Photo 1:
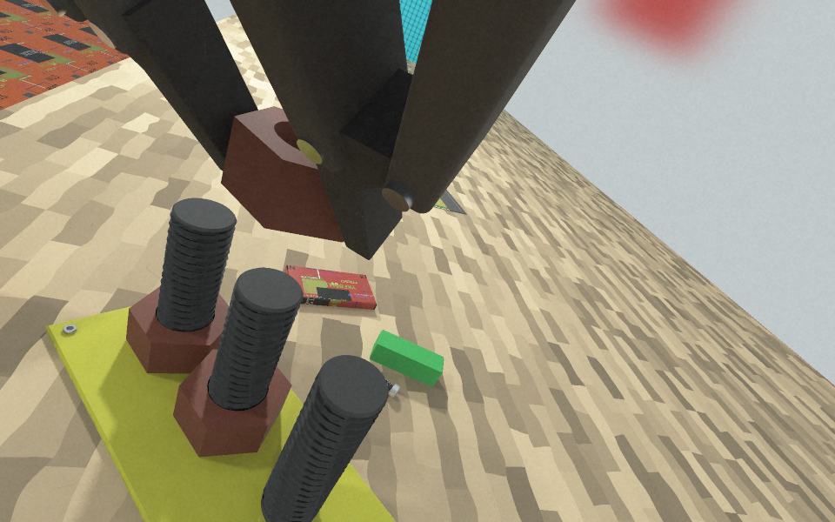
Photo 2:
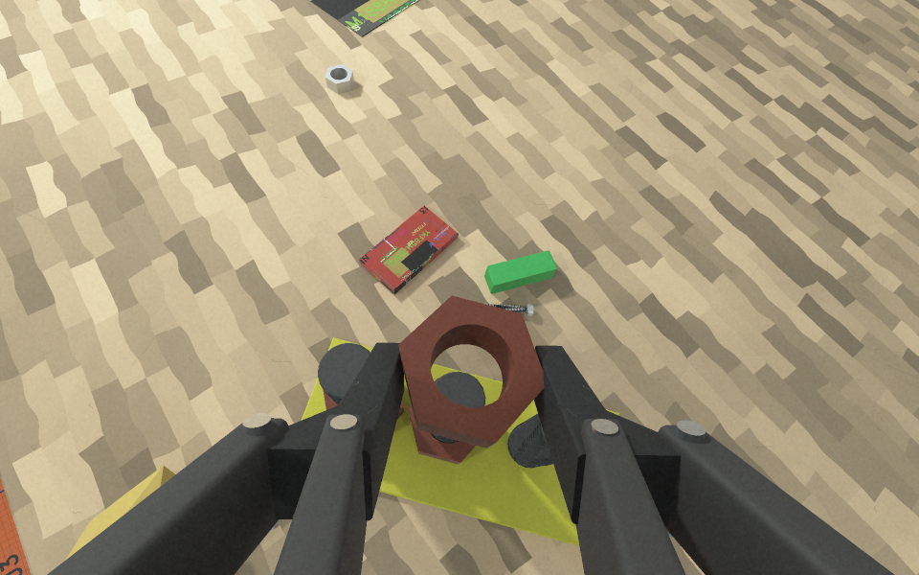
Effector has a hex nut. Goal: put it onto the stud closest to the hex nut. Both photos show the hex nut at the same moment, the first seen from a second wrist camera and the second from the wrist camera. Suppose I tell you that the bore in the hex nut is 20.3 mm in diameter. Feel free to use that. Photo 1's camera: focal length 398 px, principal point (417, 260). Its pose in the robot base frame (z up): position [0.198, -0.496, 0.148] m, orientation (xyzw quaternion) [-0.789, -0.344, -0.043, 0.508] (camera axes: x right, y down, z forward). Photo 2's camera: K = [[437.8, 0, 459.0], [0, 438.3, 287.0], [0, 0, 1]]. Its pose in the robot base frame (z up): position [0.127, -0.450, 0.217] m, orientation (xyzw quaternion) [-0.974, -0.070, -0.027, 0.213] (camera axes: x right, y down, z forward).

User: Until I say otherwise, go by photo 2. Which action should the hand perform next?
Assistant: It's lined up and straight, so slide it straight on.
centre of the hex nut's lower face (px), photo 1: (298, 201)
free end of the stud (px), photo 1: (271, 287)
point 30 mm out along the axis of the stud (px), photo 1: (298, 202)
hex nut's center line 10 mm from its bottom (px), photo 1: (309, 167)
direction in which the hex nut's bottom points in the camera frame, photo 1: [-0.41, 0.77, 0.48]
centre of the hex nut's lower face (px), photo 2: (466, 379)
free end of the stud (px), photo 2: (457, 399)
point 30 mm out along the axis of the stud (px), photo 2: (466, 379)
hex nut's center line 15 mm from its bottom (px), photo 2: (471, 366)
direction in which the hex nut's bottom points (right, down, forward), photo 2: [-0.08, 0.41, 0.91]
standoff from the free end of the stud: 30.2 mm
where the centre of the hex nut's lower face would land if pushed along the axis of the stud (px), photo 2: (457, 399)
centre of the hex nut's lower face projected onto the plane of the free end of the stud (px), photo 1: (270, 287)
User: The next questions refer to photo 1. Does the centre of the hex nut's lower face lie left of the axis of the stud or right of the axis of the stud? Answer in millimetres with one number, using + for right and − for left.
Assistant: -0.1
